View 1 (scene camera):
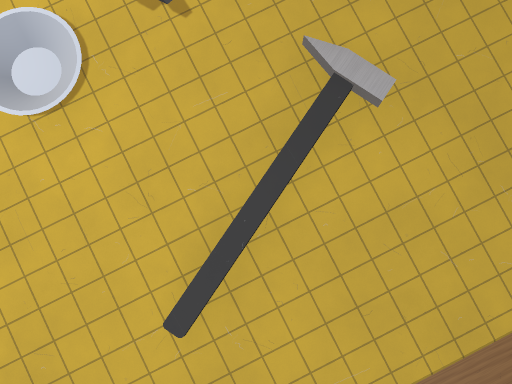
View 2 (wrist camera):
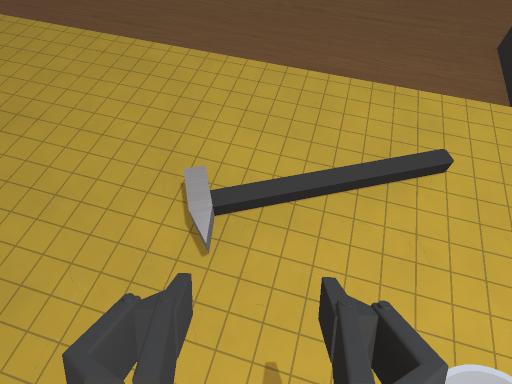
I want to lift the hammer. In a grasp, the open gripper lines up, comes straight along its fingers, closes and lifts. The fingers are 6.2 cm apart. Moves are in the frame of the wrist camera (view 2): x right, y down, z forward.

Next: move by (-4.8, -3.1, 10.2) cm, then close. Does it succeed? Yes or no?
No

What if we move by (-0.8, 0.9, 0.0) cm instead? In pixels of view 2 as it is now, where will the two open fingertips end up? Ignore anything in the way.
(176, 314) and (303, 317)

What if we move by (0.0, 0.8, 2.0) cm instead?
(199, 297) and (312, 300)

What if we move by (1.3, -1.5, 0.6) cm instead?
(220, 261) and (343, 265)

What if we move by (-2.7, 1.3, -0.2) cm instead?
(135, 323) and (265, 327)

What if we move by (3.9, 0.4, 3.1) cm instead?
(269, 285) and (376, 288)

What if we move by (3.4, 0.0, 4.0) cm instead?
(260, 274) and (362, 276)

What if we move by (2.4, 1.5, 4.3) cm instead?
(244, 297) and (344, 299)
